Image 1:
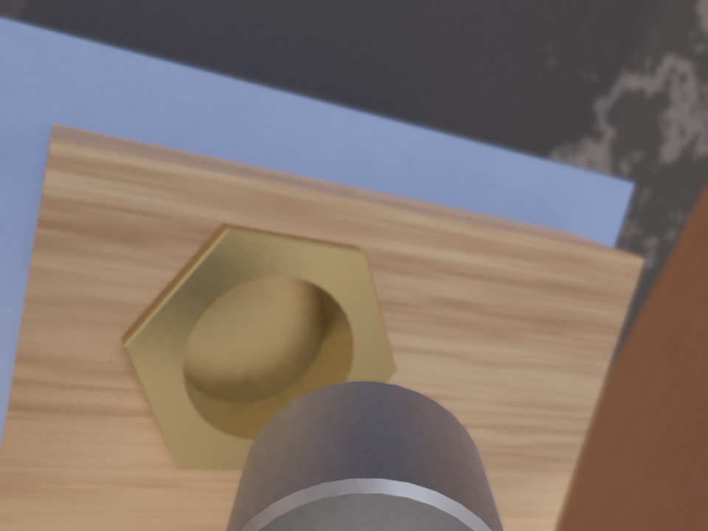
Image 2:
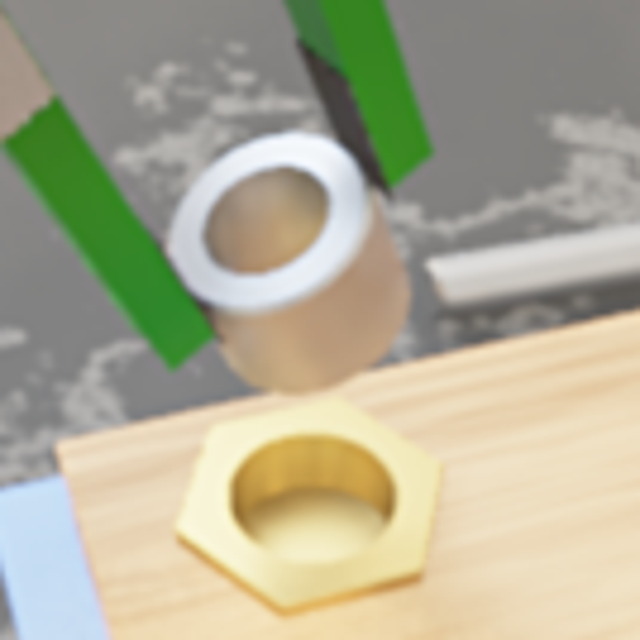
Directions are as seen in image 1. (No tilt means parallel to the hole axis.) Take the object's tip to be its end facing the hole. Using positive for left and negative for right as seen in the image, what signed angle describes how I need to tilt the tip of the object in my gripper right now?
22°
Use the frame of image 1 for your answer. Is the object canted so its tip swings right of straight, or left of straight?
Right
